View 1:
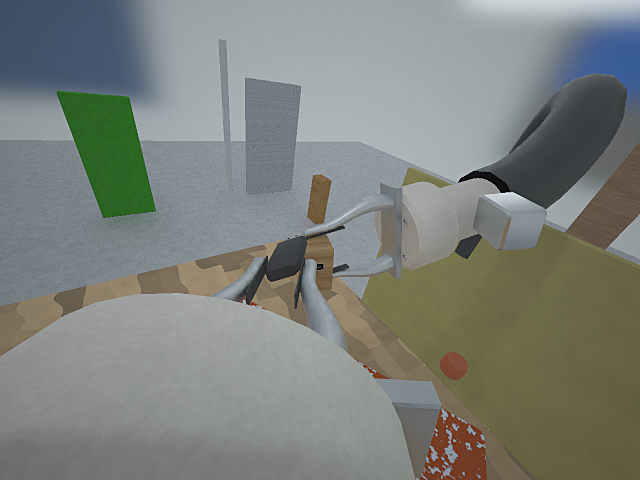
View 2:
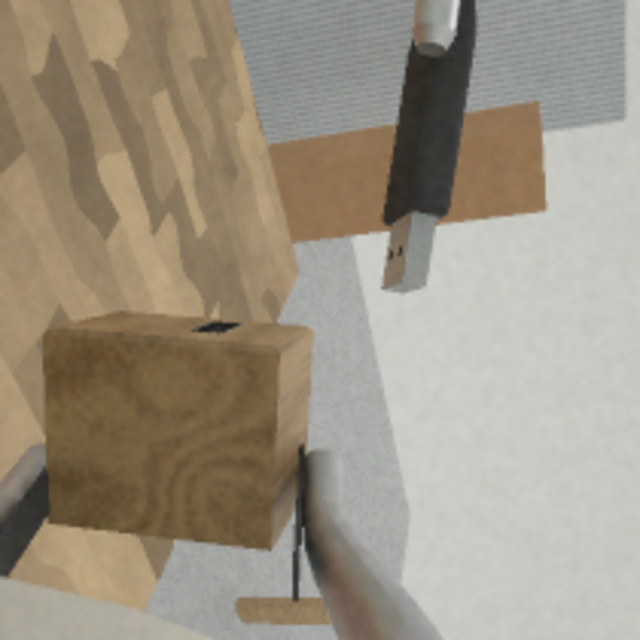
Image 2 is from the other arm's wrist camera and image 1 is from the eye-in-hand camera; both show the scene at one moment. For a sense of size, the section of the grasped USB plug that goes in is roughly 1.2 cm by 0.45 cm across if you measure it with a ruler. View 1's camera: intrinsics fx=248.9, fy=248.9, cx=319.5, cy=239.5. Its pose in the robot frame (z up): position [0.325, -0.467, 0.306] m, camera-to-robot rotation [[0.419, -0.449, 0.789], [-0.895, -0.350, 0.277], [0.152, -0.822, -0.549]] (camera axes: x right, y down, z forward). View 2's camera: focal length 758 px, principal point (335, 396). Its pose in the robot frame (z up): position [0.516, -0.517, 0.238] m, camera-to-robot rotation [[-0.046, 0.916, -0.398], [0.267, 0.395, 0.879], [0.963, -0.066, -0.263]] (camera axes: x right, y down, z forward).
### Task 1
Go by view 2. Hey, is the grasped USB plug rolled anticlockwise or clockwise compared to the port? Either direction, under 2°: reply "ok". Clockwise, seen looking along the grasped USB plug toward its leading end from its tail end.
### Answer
Anticlockwise
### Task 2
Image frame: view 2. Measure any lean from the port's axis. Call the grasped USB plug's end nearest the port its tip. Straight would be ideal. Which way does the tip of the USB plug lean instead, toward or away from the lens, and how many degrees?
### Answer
Toward the lens, 12°
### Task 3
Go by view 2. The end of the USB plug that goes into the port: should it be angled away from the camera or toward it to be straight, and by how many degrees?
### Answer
Away from the camera, 12°
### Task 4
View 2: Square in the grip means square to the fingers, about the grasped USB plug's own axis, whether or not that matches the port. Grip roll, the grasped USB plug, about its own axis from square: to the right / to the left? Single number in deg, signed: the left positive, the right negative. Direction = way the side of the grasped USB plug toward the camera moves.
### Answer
-21
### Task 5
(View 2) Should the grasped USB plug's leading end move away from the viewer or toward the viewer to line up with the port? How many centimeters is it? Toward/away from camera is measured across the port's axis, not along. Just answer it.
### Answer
Toward, 0.99 cm
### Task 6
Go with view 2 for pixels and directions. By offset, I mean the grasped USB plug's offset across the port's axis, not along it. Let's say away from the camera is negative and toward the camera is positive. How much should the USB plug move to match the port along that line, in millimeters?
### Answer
+9.9 mm
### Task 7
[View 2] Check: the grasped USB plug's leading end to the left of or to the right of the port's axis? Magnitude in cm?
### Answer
Right, 3.02 cm
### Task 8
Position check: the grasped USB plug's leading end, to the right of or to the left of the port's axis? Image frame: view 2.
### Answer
Right
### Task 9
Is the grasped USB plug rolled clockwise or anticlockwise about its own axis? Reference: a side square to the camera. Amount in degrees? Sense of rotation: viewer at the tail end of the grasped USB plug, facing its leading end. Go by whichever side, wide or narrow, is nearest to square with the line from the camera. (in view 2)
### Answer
Anticlockwise, 17°
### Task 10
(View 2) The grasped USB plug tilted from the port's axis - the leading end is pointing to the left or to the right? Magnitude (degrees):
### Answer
Left, 6°
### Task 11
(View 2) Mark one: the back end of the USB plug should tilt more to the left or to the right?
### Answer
left
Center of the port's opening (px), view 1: (315, 267)
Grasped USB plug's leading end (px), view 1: (294, 237)
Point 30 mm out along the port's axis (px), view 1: (323, 291)
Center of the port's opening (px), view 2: (217, 327)
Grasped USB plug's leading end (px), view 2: (403, 288)
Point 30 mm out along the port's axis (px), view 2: (222, 129)
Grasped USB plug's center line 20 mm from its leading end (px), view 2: (420, 173)
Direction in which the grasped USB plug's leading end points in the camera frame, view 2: [-0.15, 0.99, 0.00]
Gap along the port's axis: 0.71 cm
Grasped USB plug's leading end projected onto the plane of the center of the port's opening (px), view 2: (399, 329)
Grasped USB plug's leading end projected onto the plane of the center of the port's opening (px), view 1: (293, 233)
